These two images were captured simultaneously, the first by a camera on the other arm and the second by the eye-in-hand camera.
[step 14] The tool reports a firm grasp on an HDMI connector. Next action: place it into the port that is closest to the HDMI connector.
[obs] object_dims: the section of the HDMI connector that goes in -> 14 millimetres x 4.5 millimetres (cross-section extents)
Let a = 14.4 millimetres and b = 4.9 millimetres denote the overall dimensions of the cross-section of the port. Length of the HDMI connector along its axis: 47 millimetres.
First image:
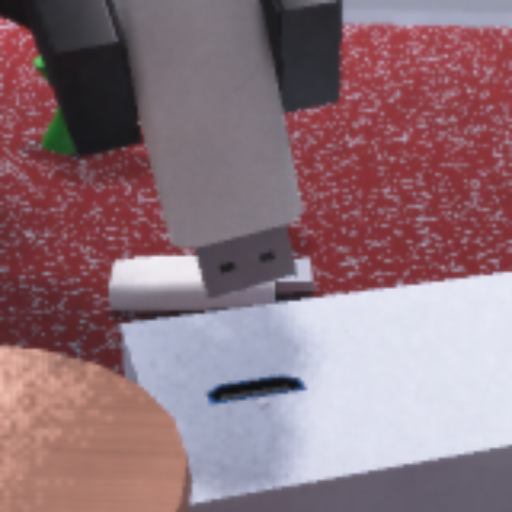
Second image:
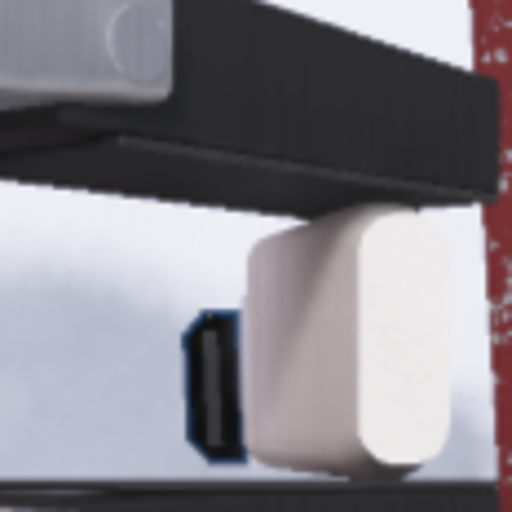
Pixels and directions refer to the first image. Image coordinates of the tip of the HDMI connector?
[250, 282]
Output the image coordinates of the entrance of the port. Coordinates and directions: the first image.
[254, 388]
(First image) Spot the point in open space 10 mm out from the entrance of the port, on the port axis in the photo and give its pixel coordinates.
[252, 332]
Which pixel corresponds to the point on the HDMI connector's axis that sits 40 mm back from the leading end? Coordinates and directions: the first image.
[191, 24]
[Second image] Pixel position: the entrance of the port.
[214, 386]
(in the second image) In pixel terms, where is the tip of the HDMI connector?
[264, 353]
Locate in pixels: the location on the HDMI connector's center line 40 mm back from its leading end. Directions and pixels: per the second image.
[379, 341]
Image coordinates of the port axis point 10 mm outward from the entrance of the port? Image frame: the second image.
[240, 369]
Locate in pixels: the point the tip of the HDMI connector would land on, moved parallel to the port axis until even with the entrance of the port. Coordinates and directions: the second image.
[214, 387]
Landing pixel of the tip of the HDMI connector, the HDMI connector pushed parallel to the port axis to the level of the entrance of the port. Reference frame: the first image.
[254, 388]
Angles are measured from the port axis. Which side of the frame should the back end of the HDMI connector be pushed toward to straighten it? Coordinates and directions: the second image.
Right
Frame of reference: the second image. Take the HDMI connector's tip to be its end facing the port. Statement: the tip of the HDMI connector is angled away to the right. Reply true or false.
true
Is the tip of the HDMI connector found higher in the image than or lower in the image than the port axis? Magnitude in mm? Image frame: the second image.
Lower, 0.1 mm
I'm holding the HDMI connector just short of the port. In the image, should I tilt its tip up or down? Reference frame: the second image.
Down
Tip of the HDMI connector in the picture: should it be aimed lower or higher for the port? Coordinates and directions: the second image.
lower
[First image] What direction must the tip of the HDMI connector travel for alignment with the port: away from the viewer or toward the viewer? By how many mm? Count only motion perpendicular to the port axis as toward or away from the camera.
0.0 mm
